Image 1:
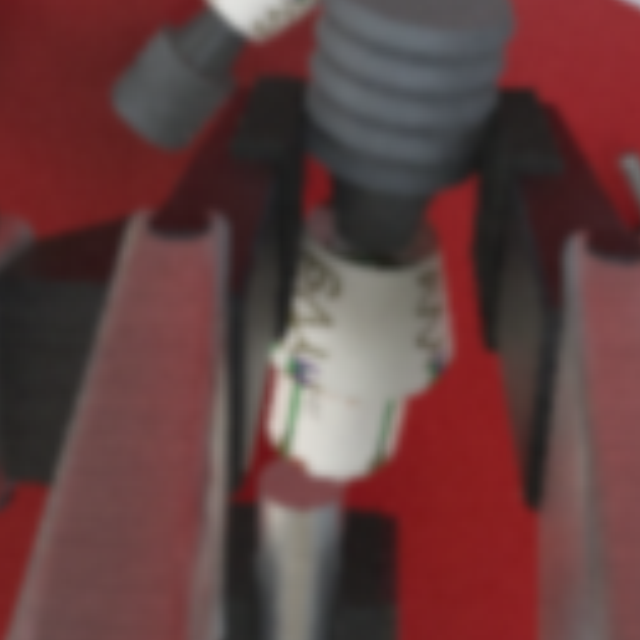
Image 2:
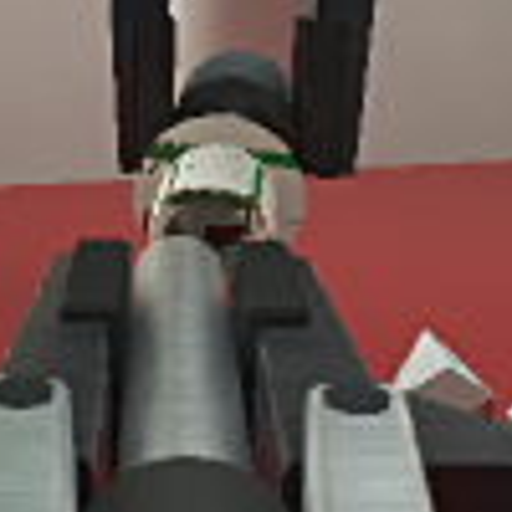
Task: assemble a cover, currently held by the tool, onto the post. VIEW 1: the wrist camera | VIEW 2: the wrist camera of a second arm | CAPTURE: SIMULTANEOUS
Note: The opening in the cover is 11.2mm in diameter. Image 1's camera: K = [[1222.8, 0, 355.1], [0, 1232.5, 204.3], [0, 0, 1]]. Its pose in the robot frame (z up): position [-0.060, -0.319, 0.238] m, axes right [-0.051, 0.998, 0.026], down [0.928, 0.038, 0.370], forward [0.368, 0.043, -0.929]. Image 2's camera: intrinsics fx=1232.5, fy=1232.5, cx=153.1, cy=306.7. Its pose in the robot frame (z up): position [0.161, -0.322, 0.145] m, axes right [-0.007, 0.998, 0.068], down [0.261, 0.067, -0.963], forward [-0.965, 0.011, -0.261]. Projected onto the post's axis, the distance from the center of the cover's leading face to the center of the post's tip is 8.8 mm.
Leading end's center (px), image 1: x=332, y=432
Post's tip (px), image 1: x=301, y=482
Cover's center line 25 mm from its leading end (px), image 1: x=367, y=261
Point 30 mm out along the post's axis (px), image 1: x=310, y=265
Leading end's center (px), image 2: x=208, y=246
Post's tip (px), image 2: x=179, y=280
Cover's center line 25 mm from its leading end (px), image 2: x=223, y=173
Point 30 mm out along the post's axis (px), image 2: x=177, y=211
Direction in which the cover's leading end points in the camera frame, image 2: [-0.12, 0.44, -0.89]
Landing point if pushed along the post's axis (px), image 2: x=210, y=268
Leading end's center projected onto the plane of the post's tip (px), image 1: x=329, y=492

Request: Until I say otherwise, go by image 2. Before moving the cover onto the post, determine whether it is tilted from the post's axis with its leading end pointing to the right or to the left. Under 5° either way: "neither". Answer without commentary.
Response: Left

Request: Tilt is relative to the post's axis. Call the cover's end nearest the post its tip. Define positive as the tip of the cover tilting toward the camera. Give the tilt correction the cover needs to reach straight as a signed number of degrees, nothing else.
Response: 6

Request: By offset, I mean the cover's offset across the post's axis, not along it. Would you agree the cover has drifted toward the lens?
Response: Yes

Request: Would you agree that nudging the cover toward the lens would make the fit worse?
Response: Yes
